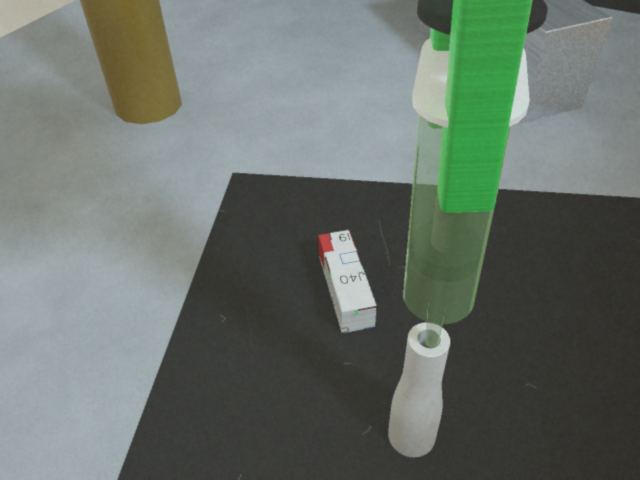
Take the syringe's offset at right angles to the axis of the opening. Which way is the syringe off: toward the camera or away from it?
Toward the camera, 2 mm.
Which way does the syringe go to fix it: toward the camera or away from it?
Away from the camera, 2 mm.
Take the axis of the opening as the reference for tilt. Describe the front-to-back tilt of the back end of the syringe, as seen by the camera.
Leaning away from the camera
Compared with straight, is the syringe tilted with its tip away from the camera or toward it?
It's tilted with its tip toward the camera.
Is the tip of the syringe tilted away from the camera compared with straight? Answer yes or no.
no
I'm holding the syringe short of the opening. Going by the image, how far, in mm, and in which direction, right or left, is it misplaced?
1 mm, right
